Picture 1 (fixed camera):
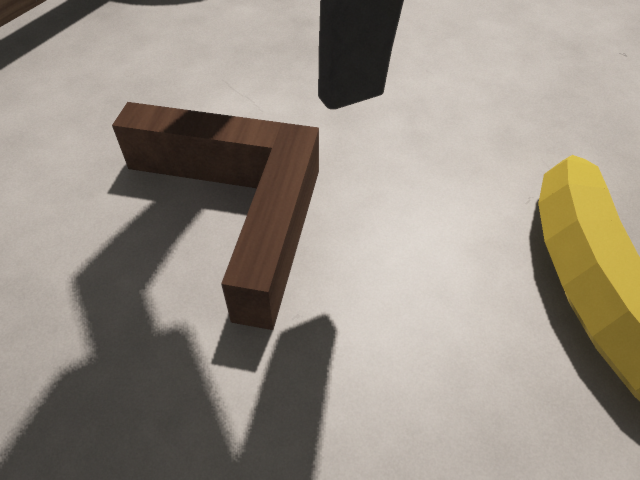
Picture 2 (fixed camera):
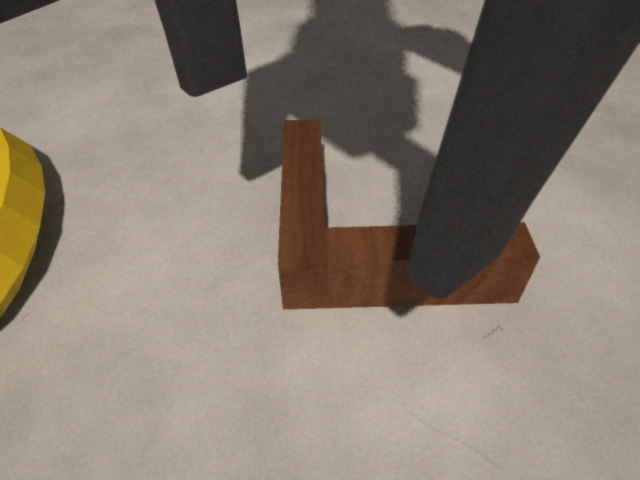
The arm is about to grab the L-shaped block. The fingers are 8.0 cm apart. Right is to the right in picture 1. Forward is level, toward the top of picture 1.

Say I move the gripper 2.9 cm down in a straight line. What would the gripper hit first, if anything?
Nothing
